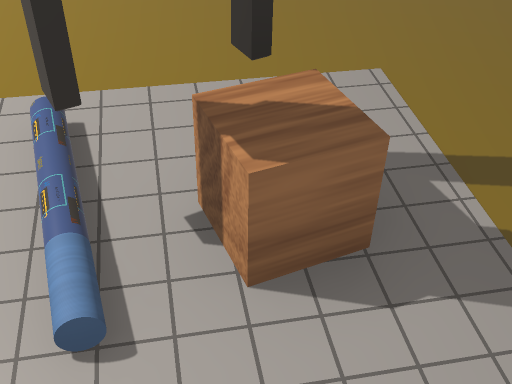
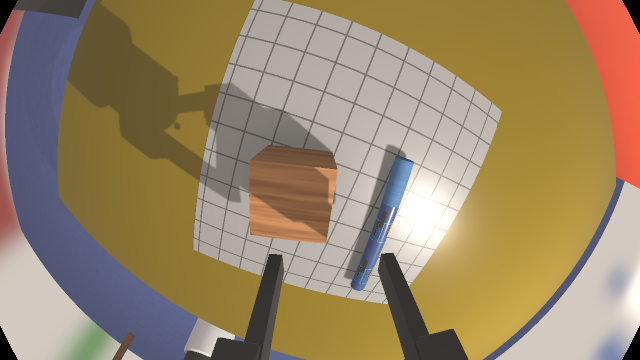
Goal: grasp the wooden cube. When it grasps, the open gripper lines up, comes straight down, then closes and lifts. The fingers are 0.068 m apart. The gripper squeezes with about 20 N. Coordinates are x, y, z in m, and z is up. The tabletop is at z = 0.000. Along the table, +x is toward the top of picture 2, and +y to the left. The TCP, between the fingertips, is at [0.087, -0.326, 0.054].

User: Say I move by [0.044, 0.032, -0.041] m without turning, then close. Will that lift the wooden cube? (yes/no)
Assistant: yes

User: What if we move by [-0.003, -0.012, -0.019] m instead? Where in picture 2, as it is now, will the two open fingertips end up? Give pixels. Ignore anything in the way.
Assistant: [302, 250] and [387, 248]

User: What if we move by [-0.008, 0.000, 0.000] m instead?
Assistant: [284, 271] and [377, 269]
